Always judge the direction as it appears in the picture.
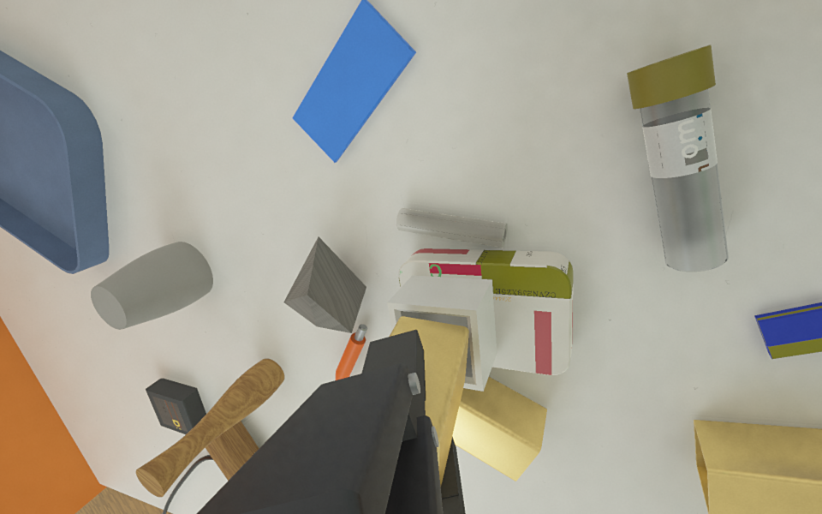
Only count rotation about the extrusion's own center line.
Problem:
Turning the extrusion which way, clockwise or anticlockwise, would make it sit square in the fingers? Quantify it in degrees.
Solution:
anticlockwise, 19 degrees
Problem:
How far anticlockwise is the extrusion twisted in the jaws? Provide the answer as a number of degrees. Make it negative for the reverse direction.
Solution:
-19
